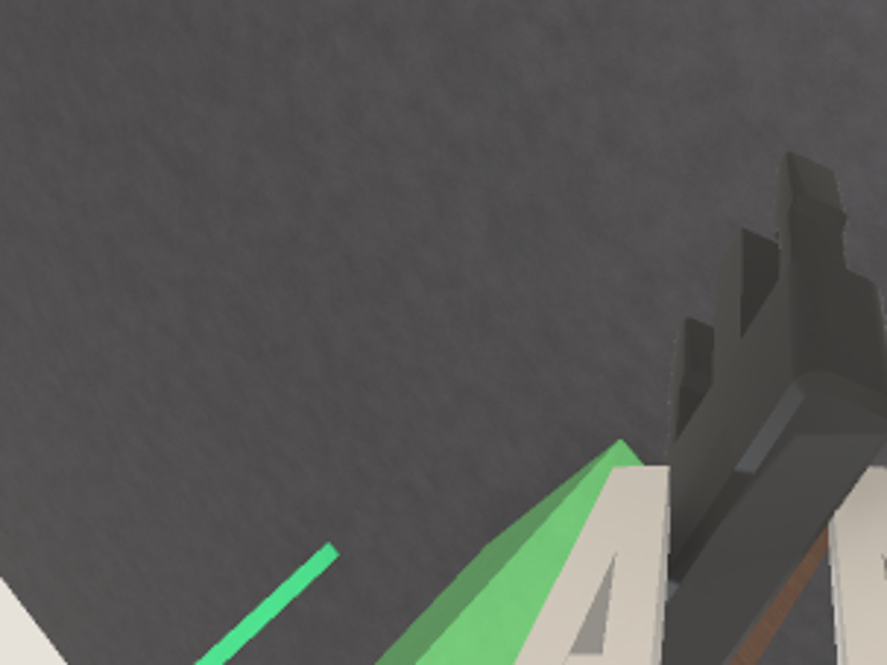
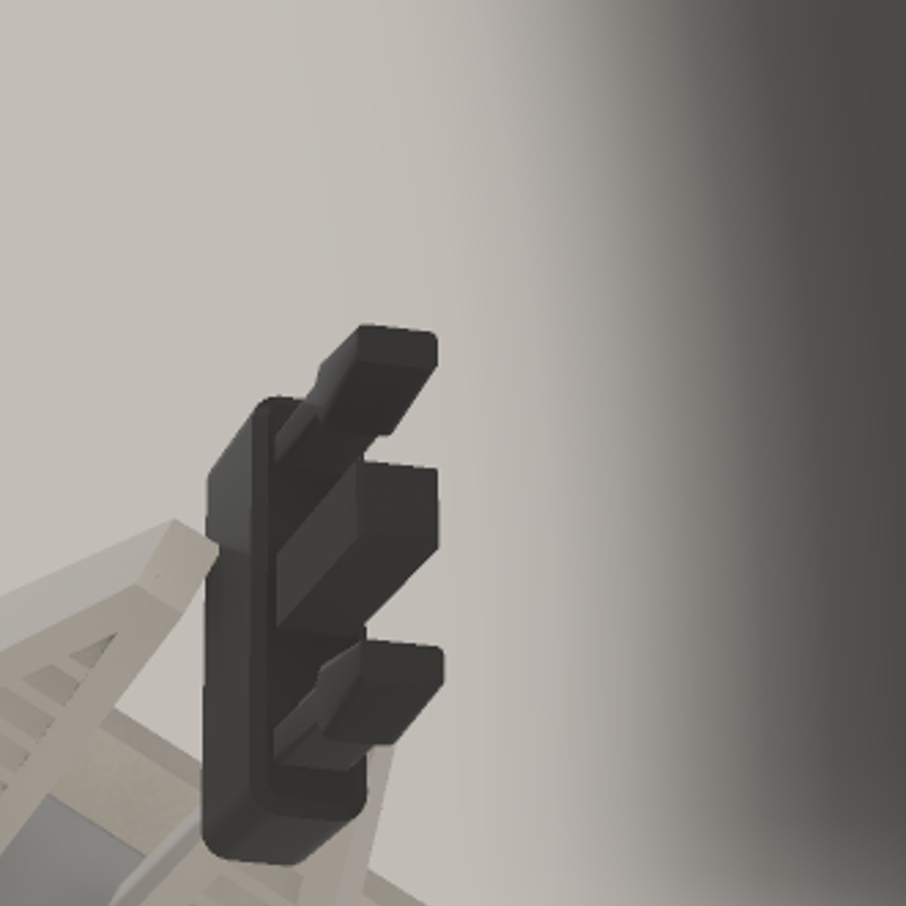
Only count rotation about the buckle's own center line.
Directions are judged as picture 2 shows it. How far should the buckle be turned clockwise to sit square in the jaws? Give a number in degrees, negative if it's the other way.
28
